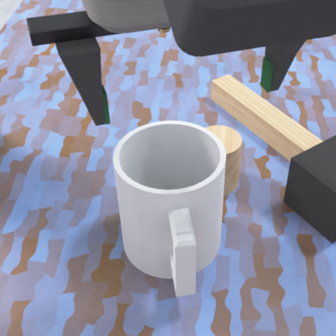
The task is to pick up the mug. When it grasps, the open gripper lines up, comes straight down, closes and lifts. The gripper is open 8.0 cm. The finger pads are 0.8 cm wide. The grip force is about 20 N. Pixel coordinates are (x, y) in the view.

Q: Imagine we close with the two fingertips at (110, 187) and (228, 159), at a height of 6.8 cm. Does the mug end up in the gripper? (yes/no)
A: yes
